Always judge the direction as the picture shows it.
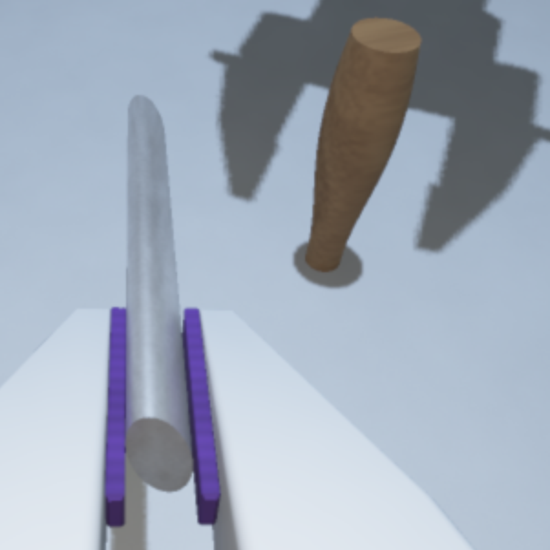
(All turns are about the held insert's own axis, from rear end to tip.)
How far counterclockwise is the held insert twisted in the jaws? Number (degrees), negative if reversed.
16
